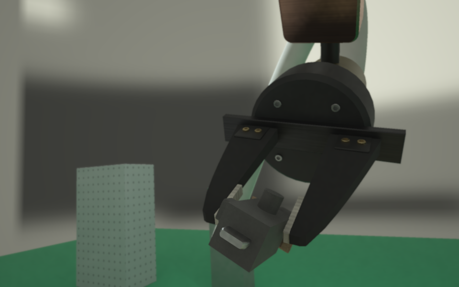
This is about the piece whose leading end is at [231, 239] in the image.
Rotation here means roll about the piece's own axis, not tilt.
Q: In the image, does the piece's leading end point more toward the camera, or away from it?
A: toward
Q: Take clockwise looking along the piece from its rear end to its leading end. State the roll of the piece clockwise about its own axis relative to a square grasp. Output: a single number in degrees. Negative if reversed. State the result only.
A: -17
